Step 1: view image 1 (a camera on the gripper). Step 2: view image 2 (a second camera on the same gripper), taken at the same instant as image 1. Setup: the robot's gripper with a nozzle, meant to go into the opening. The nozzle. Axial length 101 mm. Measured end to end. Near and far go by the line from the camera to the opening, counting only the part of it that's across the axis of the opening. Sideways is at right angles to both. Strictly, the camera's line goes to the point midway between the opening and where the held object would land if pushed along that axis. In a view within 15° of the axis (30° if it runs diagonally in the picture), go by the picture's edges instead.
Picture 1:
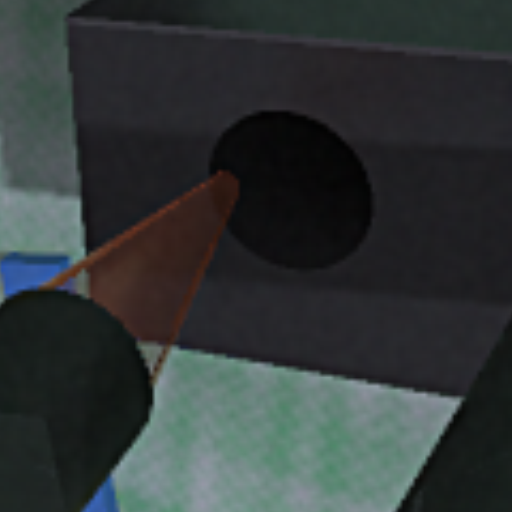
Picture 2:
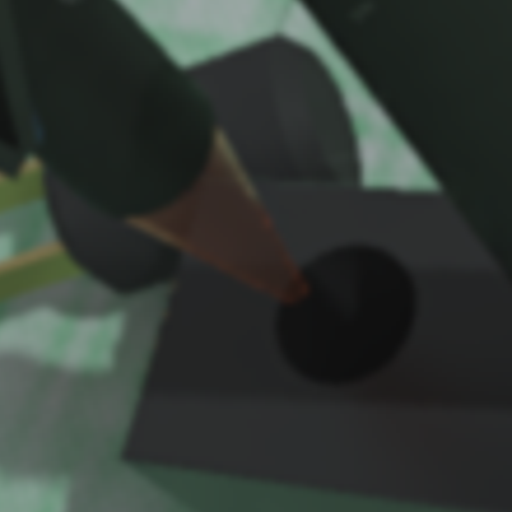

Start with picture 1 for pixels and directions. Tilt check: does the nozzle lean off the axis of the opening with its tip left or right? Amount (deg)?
2° left
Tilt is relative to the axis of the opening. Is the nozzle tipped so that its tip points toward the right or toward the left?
Its tip points toward the left.
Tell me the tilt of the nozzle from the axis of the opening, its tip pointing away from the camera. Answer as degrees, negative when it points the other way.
0
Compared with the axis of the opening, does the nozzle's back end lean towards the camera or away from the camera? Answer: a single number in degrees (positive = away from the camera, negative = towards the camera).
0
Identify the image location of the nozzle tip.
(226, 185)
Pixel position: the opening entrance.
(288, 190)
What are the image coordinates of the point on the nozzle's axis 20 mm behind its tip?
(132, 294)
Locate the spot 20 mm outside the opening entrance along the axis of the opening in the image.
(194, 292)
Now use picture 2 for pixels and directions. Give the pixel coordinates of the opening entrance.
(345, 313)
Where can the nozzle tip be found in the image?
(294, 291)
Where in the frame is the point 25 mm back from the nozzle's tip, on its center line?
(179, 180)
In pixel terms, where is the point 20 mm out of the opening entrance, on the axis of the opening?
(256, 221)
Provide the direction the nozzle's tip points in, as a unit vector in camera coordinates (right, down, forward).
[0.41, 0.44, 0.80]
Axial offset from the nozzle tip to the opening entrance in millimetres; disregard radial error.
2.3 mm
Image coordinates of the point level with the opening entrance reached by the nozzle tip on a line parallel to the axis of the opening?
(304, 301)
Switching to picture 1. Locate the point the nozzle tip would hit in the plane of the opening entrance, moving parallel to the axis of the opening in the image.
(236, 175)
